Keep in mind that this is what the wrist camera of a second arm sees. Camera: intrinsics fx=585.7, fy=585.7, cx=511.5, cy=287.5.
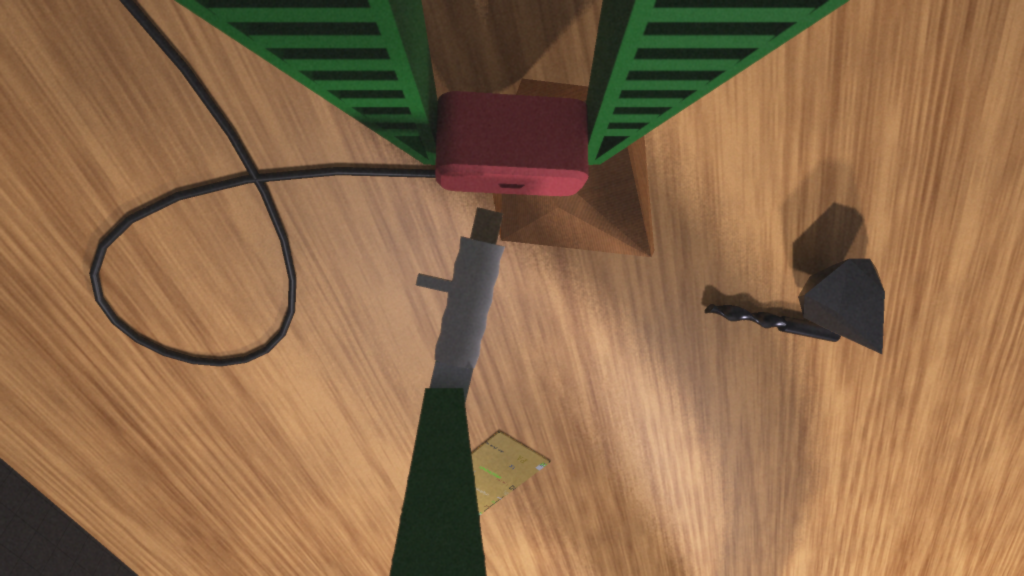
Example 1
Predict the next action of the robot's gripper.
Tilt the grasped insert's tail end 12.3 degrees to the right and 16.3 degrees toward the viewer, pivoting on its tip. Move the grasped insert 4.1 mm to the right and 4.4 mm away from the viewer. Then push it straight in.
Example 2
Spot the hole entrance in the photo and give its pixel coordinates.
(511, 186)
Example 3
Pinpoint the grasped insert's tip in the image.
(490, 210)
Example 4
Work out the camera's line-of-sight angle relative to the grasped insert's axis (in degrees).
89.1 degrees
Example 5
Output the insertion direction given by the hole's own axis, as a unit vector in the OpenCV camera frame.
[0.01, -0.98, 0.17]
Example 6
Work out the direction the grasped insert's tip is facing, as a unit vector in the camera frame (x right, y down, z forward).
[0.23, -0.97, -0.10]
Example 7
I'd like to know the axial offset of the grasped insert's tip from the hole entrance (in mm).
6.6 mm
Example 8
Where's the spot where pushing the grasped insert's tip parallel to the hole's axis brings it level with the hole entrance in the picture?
(490, 177)
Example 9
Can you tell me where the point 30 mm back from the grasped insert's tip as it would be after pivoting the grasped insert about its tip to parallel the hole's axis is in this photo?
(487, 366)
